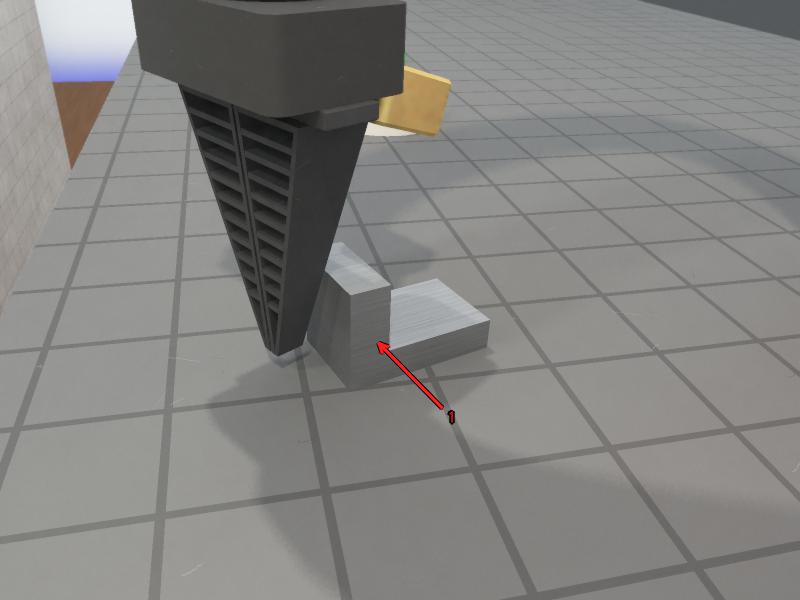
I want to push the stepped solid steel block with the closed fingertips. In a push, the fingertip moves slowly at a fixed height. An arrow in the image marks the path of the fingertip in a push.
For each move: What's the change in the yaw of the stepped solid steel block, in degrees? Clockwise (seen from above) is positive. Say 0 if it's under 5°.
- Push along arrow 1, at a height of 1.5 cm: 18
